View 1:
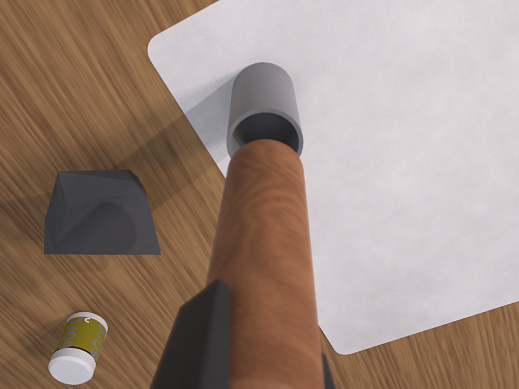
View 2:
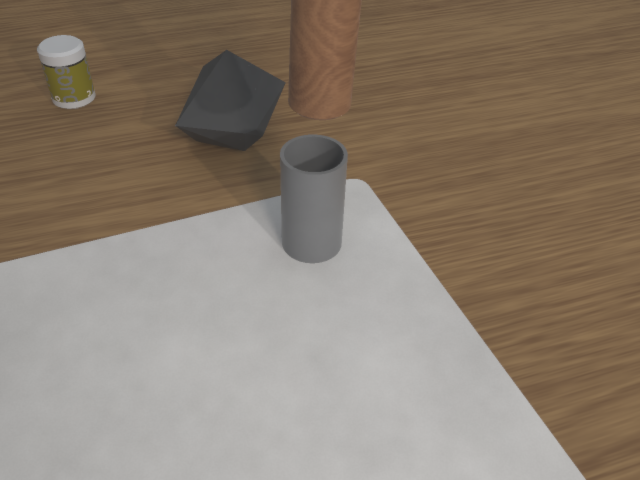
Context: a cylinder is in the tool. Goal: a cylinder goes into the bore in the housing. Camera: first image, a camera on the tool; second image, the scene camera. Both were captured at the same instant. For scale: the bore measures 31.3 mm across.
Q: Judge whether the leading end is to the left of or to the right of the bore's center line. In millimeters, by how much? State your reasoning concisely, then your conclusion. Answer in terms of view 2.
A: Leading end at [319, 106], bore at [313, 153]
Gap along the axis ≈ 28.8 mm
Pushed straight in, it lands at [318, 153]
Its miss has a component of 4.1 px to the right
Scale that way ≈ 1.92 px/mm
Offset = 4.1 / 1.92 = 2.1 mm
Answer: Right, 2.1 mm
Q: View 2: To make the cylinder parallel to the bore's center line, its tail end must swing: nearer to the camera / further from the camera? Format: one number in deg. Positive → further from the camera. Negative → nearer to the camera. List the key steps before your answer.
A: If it were straight, the cylinder would be seen about 58° from end-on
It's seen about 60° from end-on
Its tail end leans 60 - 58 = 2° further from the camera, so its leading end points nearer to the camera
Answer: -2
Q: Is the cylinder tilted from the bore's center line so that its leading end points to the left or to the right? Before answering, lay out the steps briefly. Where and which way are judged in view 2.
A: Leading end at [319, 106]
50 mm back along its center line: [326, 5]
If it were straight, that would be at [322, 6]
The difference has a component of 3.8 px to the right
At about 2.28 px/mm, that's 3.8 / 2.28 = 1.7 mm
Its tail end leans asin(1.7 / 50) = 2° that way, so its leading end points to the left
Answer: Left
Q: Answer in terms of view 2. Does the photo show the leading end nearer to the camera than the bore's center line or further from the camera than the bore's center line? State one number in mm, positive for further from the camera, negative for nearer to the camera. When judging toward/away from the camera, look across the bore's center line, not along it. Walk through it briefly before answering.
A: View 2: leading end at [319, 106], bore at [313, 153]
View 1: leading end at [265, 171], bore at [264, 144]
Let g be the gap along the axis, d the offset away from view 2's camera, and s the offset to the right in view 2
s ≈ 2.2 mm
In view 2 it looks 23.3 mm out along the axis: 0.81 g + 0.59 d = 23.3
In view 1 it looks -0.1 mm across the axis (right is positive): -1.0 d - 0.02 s = -0.1
Solving: g = 28.7 mm, d = 0.1 mm
Answer: 0.1
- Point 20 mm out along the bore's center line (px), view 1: [265, 165]
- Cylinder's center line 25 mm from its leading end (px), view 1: [264, 205]
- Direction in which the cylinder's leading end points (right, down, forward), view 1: [0.04, -0.52, 0.85]
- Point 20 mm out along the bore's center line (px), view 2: [314, 121]
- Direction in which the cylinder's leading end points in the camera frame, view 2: [-0.06, 0.75, 0.66]
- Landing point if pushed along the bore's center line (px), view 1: [264, 139]
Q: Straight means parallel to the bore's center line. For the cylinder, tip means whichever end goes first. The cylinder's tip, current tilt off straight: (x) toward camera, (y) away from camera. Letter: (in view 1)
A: y
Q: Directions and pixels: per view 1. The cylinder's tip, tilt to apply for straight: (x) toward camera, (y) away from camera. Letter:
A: x
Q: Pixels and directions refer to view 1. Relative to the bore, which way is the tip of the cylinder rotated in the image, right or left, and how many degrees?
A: Right, 2 degrees
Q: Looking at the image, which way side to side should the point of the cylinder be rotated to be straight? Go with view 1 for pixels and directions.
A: Left
